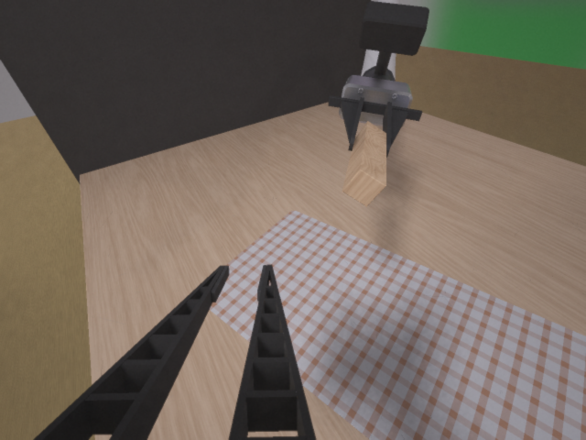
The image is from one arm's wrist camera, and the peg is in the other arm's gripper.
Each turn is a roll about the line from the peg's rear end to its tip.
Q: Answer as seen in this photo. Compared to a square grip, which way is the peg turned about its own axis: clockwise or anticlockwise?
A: clockwise
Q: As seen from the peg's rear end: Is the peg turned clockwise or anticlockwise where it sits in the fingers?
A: anticlockwise
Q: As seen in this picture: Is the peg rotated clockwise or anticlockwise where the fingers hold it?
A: clockwise
